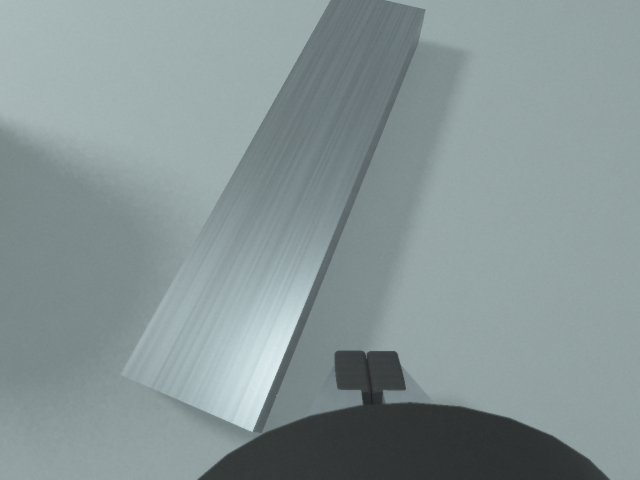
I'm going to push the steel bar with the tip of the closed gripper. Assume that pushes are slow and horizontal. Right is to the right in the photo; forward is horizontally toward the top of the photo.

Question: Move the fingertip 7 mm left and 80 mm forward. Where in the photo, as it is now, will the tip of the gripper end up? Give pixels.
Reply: (335, 142)

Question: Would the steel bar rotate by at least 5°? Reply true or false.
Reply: false
